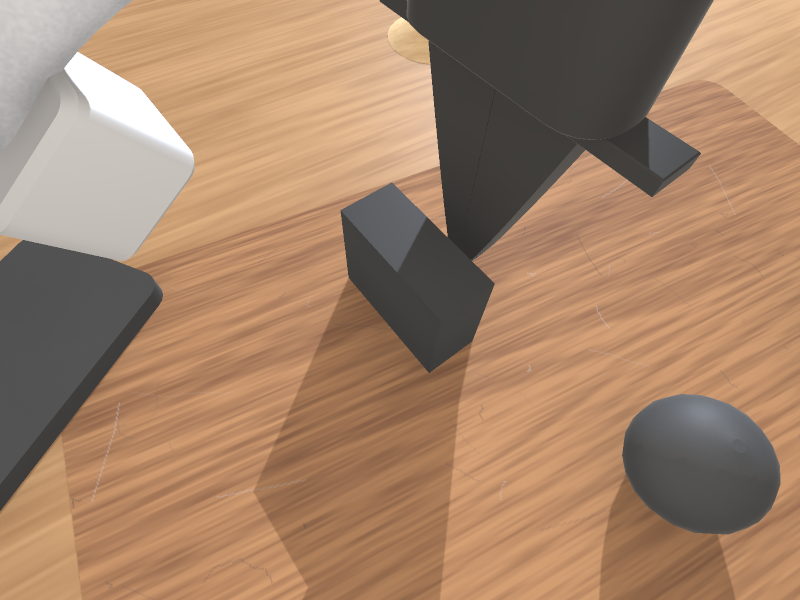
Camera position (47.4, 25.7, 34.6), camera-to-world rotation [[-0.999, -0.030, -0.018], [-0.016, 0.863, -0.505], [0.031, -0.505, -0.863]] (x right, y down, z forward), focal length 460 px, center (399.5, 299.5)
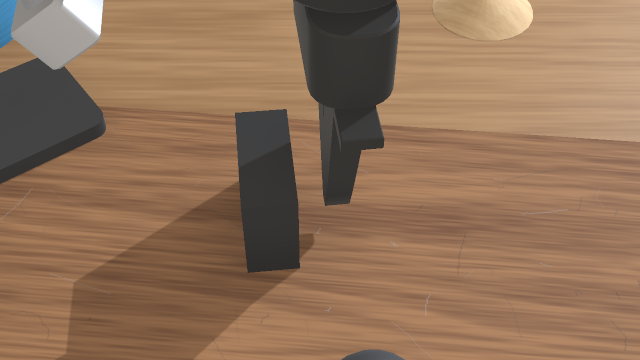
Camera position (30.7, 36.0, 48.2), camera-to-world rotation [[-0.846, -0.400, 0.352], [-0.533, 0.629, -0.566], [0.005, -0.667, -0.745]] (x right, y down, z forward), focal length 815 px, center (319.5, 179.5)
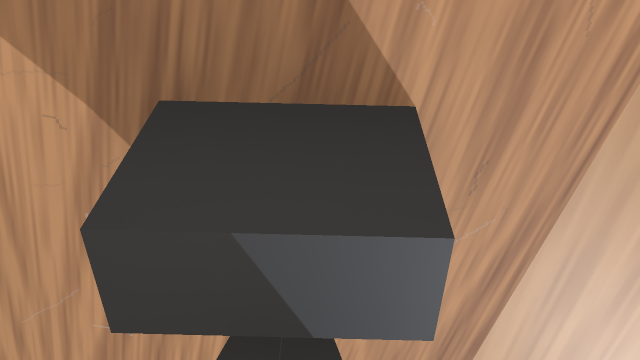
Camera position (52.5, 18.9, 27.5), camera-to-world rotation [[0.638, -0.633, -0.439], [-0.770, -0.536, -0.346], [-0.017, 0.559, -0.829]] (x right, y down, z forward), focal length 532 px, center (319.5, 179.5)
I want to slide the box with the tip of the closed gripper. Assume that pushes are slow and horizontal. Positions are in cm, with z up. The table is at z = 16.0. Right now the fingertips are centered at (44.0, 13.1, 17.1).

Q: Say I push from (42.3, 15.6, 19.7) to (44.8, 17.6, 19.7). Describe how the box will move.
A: It slides, and turns clockwise by about 25° (seen from above).
